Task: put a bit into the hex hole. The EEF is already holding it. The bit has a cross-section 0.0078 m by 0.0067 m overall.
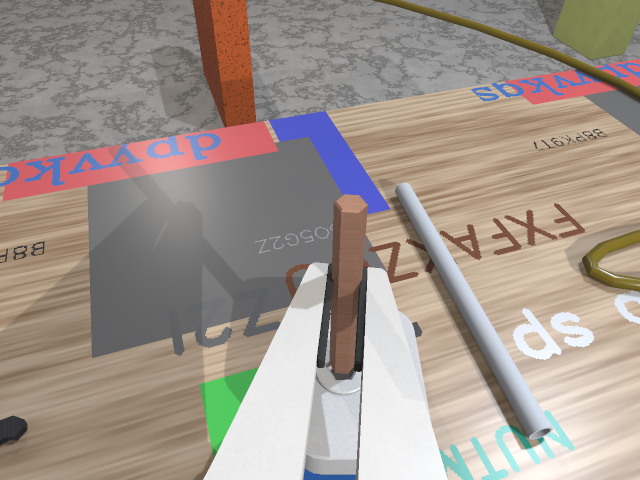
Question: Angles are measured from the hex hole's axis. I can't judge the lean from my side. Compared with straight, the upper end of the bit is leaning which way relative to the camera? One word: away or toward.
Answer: away
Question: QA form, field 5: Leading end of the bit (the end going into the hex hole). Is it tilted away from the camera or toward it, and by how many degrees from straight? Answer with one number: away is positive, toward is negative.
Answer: -5°
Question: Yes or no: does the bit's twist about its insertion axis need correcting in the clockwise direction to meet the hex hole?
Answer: No
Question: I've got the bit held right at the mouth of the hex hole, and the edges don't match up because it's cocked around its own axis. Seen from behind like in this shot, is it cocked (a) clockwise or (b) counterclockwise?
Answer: a
